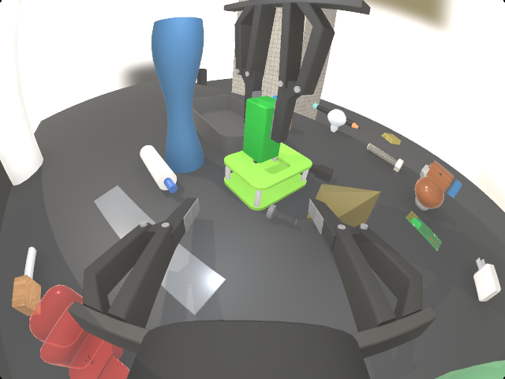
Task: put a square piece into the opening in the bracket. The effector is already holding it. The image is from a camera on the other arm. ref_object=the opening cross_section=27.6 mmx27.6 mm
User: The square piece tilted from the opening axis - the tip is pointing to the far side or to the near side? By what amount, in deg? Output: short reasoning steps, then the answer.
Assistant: If it were straight, the square piece would be seen about 60° from end-on
It's seen about 58° from end-on
Its upper end leans 60 - 58 = 2° to the near side, so its tip points to the far side
Answer: 2° to the far side
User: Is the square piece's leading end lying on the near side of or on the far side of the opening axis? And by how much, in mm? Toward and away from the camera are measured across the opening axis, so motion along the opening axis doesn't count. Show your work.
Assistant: Tip at (260, 153), opening at (271, 162)
Gap along the axis ≈ 1.0 mm
Pushed straight in, it lands at (260, 154)
Its miss has a component of 6.5 px to the far side
Scale that way ≈ 0.55 px/mm
Offset = 6.5 / 0.55 = 11.8 mm
Answer: 11.8 mm to the far side
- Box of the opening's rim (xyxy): [250, 152, 292, 175]
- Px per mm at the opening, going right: 1.1
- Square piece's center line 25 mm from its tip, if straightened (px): (263, 129)
